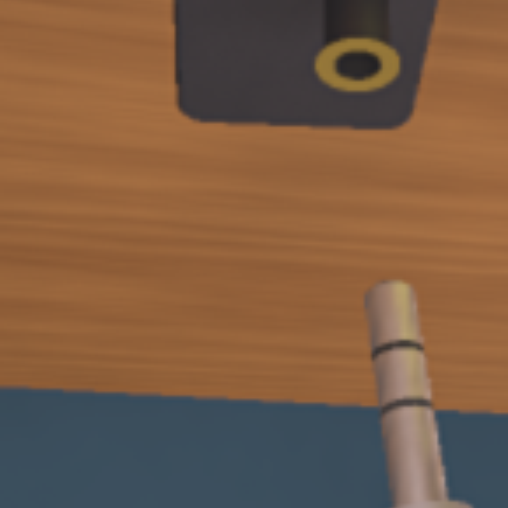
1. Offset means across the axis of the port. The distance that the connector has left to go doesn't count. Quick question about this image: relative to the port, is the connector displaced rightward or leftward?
It's displaced rightward.

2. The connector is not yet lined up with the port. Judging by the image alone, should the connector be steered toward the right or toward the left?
Toward the left

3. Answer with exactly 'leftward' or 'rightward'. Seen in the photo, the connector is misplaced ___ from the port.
rightward

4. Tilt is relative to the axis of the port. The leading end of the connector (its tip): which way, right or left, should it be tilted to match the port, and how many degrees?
Right, 5°
